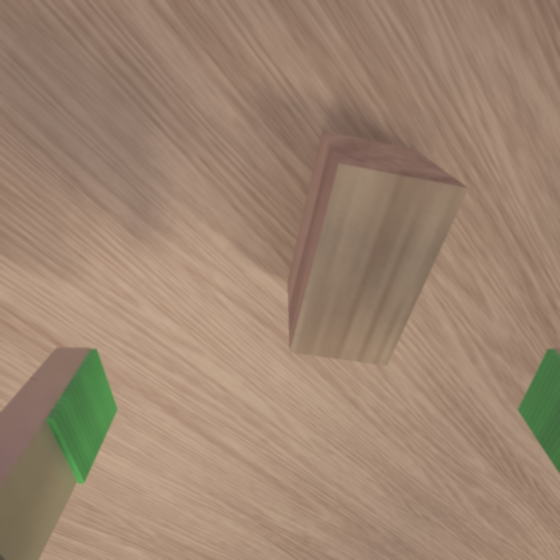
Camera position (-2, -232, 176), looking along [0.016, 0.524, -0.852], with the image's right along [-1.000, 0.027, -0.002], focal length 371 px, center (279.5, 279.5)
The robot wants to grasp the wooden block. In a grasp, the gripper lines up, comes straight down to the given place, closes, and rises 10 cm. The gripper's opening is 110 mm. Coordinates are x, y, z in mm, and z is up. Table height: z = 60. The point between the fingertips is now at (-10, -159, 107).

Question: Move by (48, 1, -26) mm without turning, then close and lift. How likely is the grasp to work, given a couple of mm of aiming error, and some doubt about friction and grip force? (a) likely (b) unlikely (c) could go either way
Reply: b

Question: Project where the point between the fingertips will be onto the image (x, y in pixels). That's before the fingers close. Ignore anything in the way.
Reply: (162, 325)

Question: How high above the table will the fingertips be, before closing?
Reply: 22 mm

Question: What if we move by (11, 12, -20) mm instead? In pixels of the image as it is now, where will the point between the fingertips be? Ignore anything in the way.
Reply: (279, 362)

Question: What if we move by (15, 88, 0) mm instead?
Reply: (274, 543)

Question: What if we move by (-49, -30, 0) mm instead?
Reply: (548, 277)

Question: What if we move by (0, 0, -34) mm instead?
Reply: (310, 304)

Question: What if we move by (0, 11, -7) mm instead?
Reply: (316, 387)

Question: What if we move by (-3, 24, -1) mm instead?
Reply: (327, 433)

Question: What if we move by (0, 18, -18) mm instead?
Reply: (312, 378)
